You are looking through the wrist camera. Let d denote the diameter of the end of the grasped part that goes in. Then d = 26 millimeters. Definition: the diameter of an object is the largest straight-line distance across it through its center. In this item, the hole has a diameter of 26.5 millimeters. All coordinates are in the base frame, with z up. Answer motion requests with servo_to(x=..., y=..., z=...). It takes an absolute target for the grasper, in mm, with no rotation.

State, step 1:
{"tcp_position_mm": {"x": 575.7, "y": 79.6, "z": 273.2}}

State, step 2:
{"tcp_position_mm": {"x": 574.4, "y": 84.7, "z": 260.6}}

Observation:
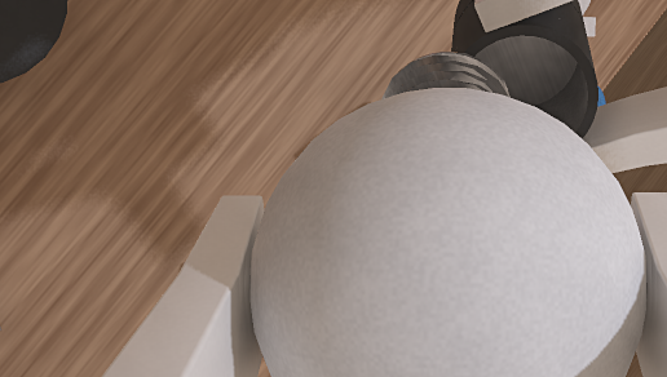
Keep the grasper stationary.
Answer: servo_to(x=574.4, y=84.7, z=260.6)
